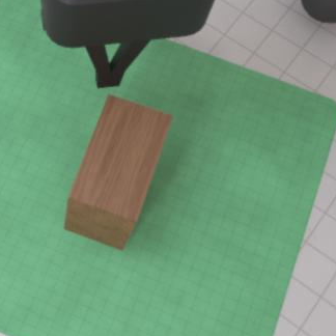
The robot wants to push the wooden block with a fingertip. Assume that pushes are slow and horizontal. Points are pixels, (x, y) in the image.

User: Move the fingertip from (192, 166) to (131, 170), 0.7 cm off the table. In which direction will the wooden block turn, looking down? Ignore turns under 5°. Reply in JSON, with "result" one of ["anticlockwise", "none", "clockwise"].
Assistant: {"result": "anticlockwise"}
